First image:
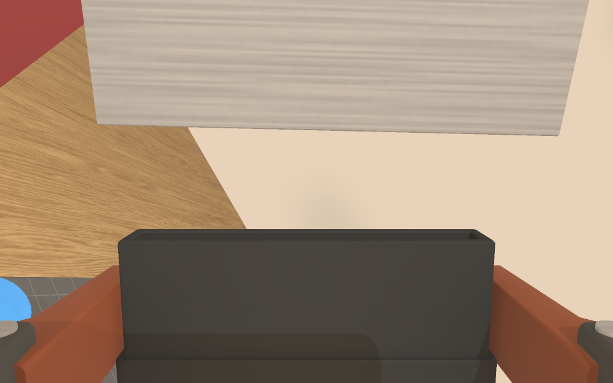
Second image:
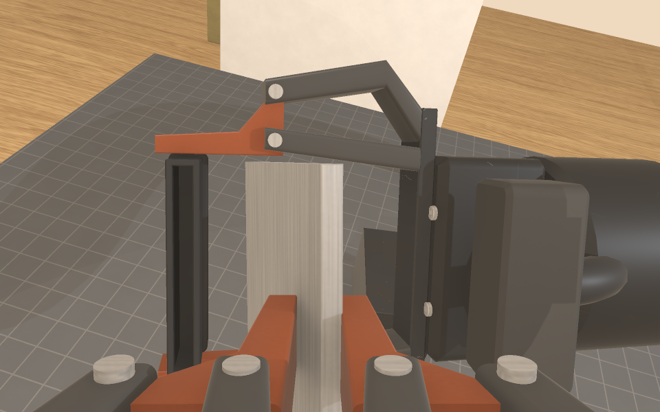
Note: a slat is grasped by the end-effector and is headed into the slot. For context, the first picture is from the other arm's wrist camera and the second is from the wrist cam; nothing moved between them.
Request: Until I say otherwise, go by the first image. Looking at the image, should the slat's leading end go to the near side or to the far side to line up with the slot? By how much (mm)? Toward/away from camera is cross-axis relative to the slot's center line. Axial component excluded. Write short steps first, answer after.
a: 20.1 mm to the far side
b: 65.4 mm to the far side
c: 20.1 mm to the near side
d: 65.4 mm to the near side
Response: The first image: leading end at (330, 127), slot at (306, 234)
The second image: leading end at (254, 276), slot at (182, 271)
Let g be the gap along the axis, d the offset away from the first image's camera, and s the offset to the right in the first image
s ≈ 3.7 mm
In the first image it looks 14.6 mm out along the axis: 0.97 g + 0.24 d - 0.01 s = 14.6
In the second image it looks 18.0 mm across the axis (right is positive): -0.95 d - 0.3 s = 18.0
Solving: g = 20.1 mm, d = -20.1 mm
Final answer: a
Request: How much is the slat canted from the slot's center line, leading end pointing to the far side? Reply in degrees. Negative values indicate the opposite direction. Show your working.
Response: Leading end at (330, 127)
10 mm back along its center line: (333, 51)
If it were straight, that would be at (330, 52)
The difference has a component of 2.4 px to the near side
At about 1.18 px/mm, that's 2.4 / 1.18 = 2.0 mm
Its rear end leans asin(2.0 / 10) = 12° that way, so its leading end points to the far side
Final answer: 12
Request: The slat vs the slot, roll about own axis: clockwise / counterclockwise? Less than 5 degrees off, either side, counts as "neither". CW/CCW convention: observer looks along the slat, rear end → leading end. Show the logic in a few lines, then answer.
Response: Across its leading end, its midline runs from (103, 122) to (551, 133)
Matched to the slot, that would run from (105, 121) to (553, 134)
So it's rolled about 1° counterclockwise
Final answer: neither
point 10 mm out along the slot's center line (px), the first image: (306, 181)
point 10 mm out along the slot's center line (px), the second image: (179, 280)
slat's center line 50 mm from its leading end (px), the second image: (327, 338)
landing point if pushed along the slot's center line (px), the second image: (250, 259)
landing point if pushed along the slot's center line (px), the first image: (329, 268)
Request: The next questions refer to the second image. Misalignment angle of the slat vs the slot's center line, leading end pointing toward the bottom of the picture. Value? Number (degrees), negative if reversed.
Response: 1
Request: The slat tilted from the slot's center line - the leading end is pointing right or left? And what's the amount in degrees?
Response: left, 12 degrees
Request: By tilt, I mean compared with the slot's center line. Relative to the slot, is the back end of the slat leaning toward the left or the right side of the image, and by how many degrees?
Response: Toward the right side, 12 degrees
